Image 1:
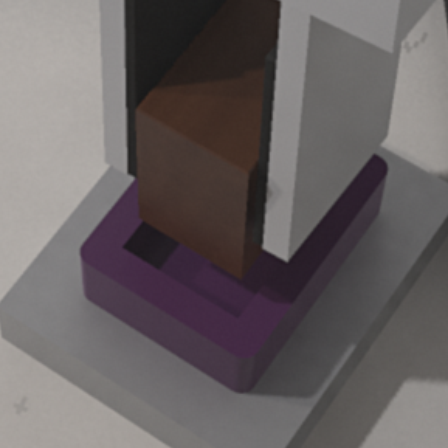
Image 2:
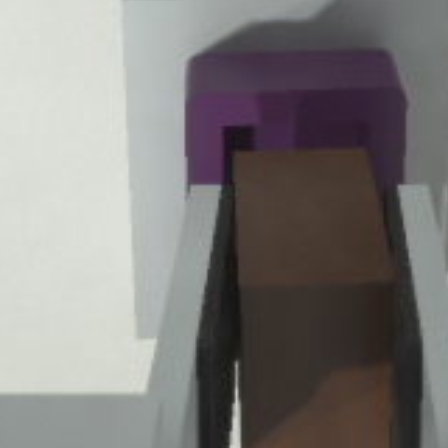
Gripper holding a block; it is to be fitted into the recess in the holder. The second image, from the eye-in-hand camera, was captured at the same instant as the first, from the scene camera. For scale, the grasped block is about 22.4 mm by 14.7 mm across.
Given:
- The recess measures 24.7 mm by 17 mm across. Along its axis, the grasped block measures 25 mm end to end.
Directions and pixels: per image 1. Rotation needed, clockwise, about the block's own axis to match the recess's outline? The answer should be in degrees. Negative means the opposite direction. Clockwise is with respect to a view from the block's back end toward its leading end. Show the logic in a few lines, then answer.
Across its leading end, its midline runs from x=190, y=153 to x=292, y=212
Matched to the recess, that would run from x=190, y=153 to x=292, y=212
So it's rolled about 0°
Answer: 0
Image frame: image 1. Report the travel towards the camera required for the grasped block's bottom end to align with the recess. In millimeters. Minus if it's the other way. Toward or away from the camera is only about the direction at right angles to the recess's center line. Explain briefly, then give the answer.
Image 1: leading end at x=240, y=182, recess at x=235, y=209
Image 2: leading end at x=299, y=235, recess at x=296, y=217
Let g be the gap along the axis, d the offset away from image 1's camera, and s the offset to the right in image 1
s ≈ 0.5 mm
In image 1 it looks 3.3 mm out along the axis: 0.49 g + 0.87 d = 3.3
In image 2 it looks 2.1 mm out along the axis: 0.54 g - 0.77 d - 0.34 s = 2.1
Solving: g = 5.3 mm, d = 0.8 mm
Answer: 0.8
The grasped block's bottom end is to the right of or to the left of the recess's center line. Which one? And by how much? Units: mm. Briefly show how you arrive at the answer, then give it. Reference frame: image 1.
Leading end at x=240, y=182, recess at x=235, y=209
Gap along the axis ≈ 5.3 mm
Pushed straight in, it lands at x=239, y=203
Its miss has a component of 3.8 px to the right
Scale that way ≈ 8.09 px/mm
Offset = 3.8 / 8.09 = 0.5 mm
Answer: 0.5 mm right
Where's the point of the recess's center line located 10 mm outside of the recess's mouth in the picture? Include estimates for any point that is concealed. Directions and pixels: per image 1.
x=237, y=168
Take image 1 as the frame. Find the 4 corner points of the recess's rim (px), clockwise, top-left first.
x=232, y=107, x=346, y=171, x=238, y=318, x=121, y=247
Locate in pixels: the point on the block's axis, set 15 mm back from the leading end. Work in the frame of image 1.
x=245, y=117
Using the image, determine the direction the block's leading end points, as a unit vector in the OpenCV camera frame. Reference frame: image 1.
[0.05, 0.52, 0.85]
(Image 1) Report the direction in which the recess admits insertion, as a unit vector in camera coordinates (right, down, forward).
[0.05, 0.52, 0.85]
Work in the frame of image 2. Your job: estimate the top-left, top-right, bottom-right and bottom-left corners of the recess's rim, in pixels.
x=222, y=126, x=369, y=121, x=365, y=303, x=225, y=309
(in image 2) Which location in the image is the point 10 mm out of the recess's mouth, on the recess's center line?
x=302, y=267
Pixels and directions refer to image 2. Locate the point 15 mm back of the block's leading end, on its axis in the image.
x=309, y=318
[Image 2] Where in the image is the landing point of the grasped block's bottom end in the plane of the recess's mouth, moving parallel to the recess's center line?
x=296, y=210
